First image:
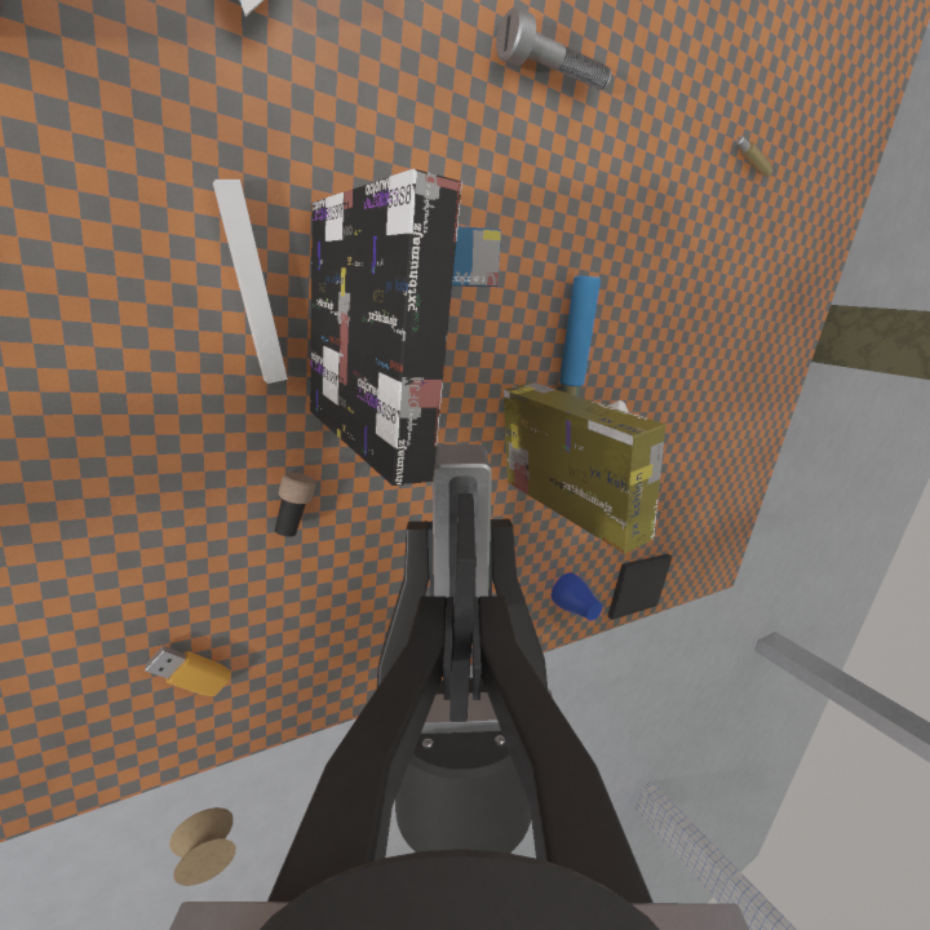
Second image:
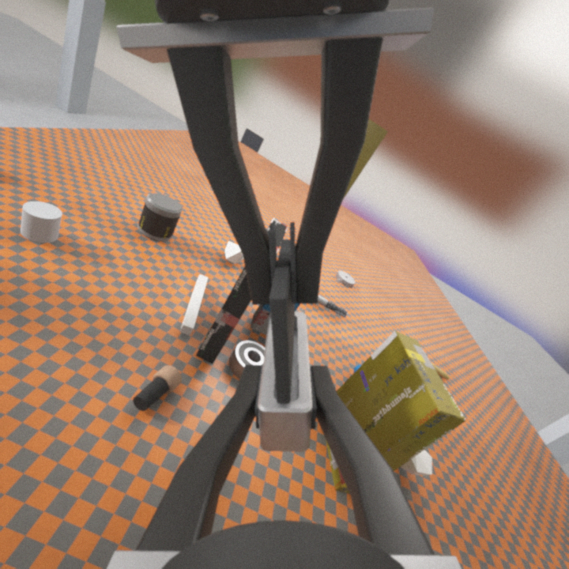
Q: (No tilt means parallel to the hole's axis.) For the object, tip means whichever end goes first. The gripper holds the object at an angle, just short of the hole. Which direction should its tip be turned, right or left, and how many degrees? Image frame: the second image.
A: Left, 2 degrees

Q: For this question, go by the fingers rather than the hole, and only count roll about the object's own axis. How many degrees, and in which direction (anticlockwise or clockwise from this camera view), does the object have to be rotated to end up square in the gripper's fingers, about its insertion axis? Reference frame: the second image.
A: 2°, anticlockwise

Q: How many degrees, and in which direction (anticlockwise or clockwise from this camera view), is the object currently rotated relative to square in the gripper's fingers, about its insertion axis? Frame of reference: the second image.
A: 2°, clockwise

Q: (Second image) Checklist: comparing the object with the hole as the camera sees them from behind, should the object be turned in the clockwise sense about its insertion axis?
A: No

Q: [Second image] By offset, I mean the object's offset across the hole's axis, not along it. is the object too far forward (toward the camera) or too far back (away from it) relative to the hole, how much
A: too far forward, 4 mm

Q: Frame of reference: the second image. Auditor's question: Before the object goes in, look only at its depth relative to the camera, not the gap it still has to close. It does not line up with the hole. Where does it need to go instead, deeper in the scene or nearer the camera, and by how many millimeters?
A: Deeper in the scene, 4 mm
